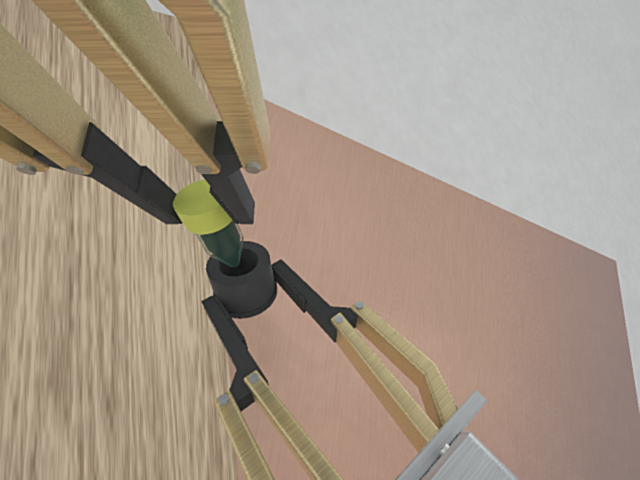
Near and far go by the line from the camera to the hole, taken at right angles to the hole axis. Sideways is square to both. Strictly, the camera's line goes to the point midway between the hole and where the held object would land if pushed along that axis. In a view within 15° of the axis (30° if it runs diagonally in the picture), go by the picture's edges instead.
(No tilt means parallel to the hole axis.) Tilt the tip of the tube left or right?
Left
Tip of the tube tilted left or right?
Right
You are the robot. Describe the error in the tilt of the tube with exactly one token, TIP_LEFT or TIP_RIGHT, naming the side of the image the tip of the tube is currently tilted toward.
TIP_RIGHT
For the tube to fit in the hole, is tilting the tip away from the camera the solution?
No
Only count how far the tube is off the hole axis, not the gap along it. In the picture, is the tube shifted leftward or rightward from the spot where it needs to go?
It's shifted leftward.
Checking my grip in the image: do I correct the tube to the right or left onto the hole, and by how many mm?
Right, 2.2 mm
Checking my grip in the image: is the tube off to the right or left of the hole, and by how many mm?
Left, 2.2 mm
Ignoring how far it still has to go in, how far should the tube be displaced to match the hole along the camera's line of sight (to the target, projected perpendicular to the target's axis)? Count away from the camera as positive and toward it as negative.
+1.3 mm
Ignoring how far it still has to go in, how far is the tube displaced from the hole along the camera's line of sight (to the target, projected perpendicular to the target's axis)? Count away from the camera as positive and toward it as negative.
-1.3 mm
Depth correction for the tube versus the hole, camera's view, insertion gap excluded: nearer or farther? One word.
farther
